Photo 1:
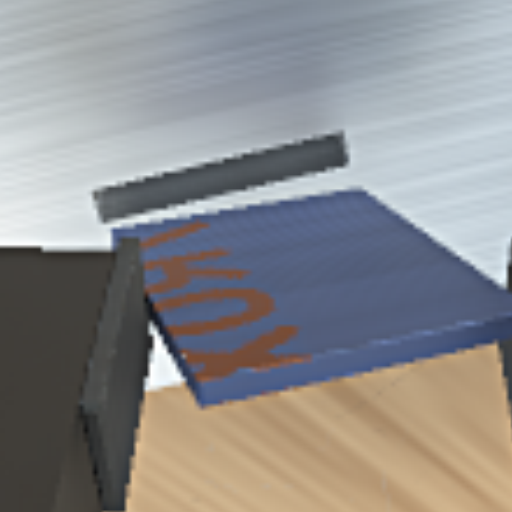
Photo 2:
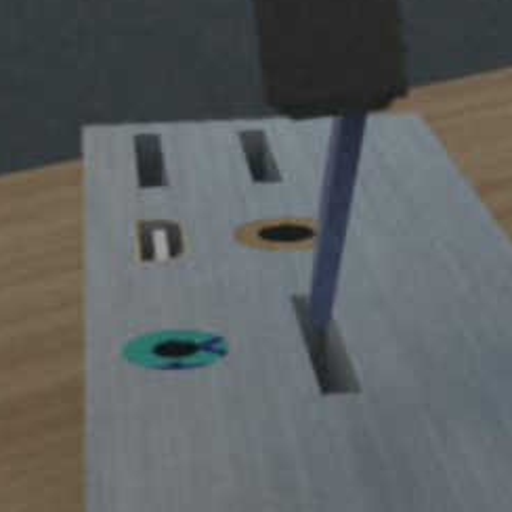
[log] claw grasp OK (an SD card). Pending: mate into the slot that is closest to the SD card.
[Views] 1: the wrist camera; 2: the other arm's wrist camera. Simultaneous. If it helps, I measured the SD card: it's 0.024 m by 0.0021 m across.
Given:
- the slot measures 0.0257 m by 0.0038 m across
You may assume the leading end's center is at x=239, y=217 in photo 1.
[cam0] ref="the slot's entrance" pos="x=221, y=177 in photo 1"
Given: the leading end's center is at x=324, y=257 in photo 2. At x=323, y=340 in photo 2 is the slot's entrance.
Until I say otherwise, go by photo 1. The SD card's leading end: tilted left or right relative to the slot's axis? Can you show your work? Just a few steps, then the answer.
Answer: Leading end at x=239, y=217
30 mm back along its center line: x=364, y=346
If it were straight, that would be at x=279, y=419
The difference has a component of 95.7 px right
At about 14.74 px/mm, that's 95.7 / 14.74 = 6.5 mm
Its back end leans asin(6.5 / 30) = 13° that way, so its leading end points left
Answer: left
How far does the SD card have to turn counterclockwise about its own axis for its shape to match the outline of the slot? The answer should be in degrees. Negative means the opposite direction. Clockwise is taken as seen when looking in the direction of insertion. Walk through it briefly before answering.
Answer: Across its leading end, its midline runs from x=111, y=239 to x=360, y=197
Matched to the slot, that would run from x=115, y=259 to x=357, y=177
So it's rolled about 9° clockwise
Answer: +9
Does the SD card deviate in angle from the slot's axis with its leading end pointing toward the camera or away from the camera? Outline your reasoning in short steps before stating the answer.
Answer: Leading end at x=239, y=217
30 mm back along its center line: x=364, y=346
If it were straight, that would be at x=279, y=419
The difference has a component of 47.3 px toward the camera
At about 11.7 px/mm, that's 47.3 / 11.7 = 4.0 mm
Its back end leans asin(4.0 / 30) = 8° that way, so its leading end points away from the camera
Answer: away
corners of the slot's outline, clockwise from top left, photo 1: x=91, y=190, x=343, y=131, x=350, y=165, x=101, y=223
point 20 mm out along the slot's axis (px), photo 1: x=239, y=280
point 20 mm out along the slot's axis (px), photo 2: x=323, y=145
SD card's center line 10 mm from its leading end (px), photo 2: x=340, y=167
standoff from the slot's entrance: 9.0 mm
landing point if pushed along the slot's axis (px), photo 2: x=324, y=344
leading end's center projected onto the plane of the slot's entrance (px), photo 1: x=231, y=175
